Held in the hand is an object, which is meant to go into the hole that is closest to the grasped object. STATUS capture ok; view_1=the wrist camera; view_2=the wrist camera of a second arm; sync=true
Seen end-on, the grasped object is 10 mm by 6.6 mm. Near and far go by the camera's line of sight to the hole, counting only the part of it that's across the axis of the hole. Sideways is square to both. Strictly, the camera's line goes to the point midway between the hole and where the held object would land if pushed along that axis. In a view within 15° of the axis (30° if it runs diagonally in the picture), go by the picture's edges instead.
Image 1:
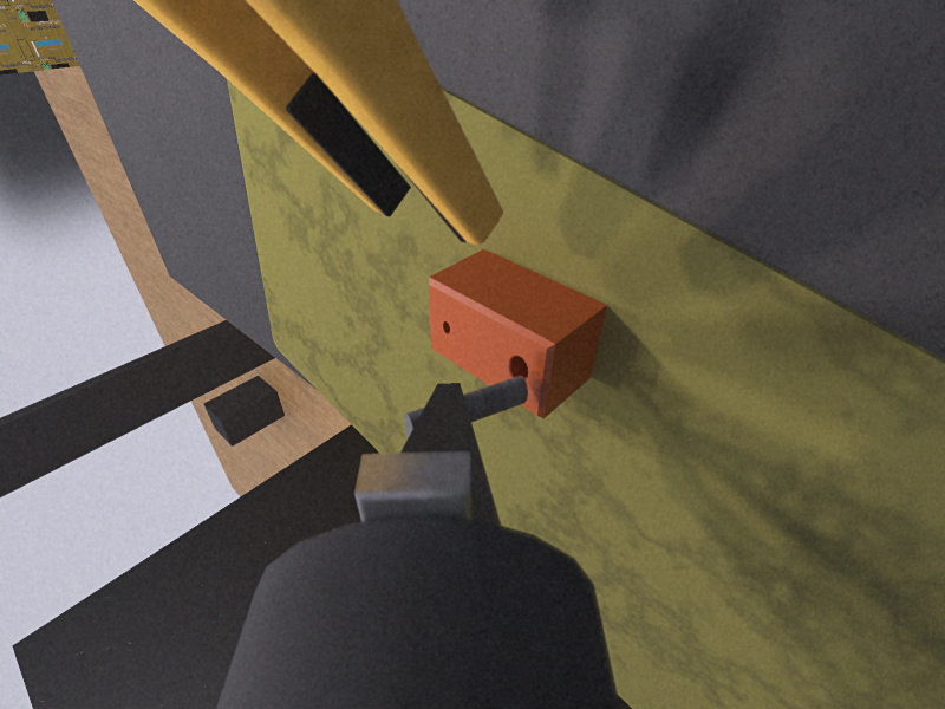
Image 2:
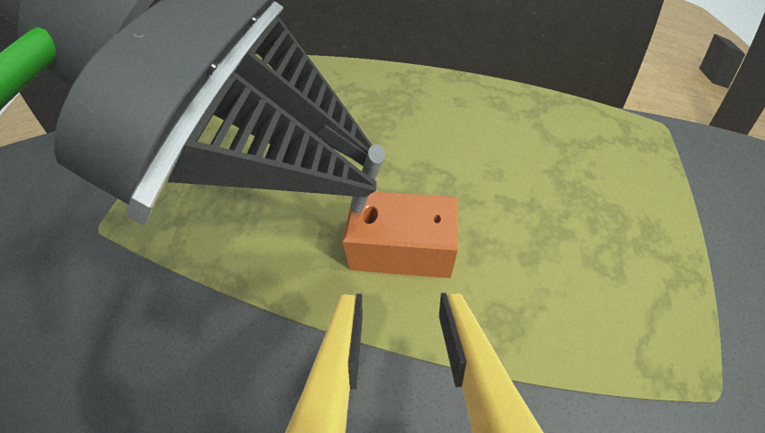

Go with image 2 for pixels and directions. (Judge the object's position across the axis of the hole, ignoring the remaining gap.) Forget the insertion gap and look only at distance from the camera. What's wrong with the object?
Too far from the camera.
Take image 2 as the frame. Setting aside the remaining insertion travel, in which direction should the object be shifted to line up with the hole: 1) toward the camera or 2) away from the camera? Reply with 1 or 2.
1
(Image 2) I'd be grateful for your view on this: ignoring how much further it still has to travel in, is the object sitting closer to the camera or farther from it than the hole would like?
farther
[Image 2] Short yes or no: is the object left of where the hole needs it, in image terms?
Yes
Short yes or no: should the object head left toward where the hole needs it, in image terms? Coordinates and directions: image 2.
No
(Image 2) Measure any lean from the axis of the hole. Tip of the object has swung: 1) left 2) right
1
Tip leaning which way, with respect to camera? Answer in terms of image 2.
Away from the camera.
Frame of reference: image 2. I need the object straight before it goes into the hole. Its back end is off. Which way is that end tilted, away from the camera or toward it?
Toward the camera.
